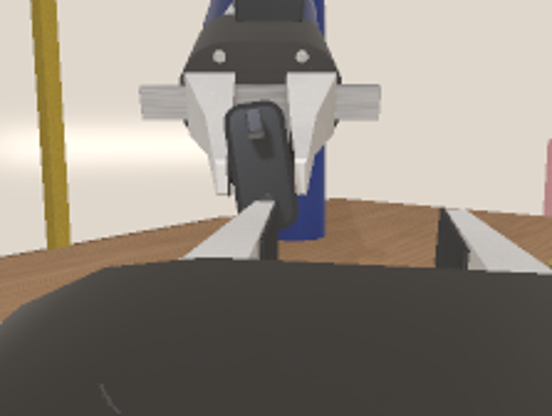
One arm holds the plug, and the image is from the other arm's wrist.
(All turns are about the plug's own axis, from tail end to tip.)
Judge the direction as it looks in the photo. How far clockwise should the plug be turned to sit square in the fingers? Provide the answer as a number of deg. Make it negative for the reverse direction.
8.5
